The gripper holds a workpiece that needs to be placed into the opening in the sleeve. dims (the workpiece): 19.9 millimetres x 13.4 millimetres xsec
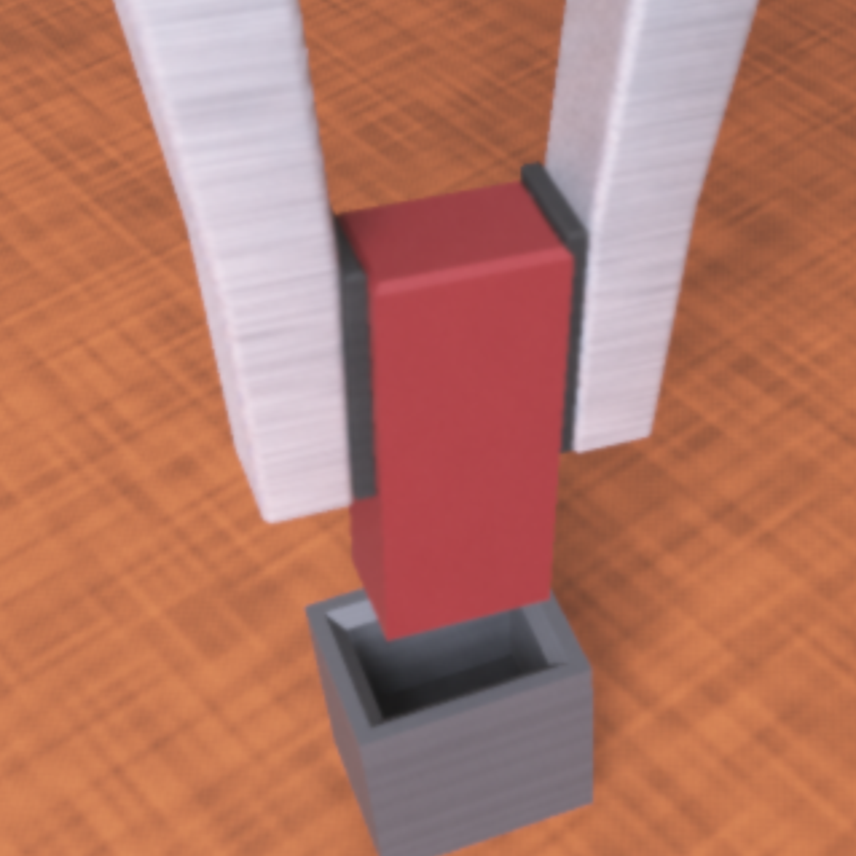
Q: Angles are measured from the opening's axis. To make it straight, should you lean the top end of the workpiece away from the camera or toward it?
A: toward
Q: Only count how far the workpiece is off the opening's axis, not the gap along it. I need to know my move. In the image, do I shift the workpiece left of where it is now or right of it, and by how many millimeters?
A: Left of it, 1.3 mm
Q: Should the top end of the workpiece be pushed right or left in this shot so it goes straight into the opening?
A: Left.
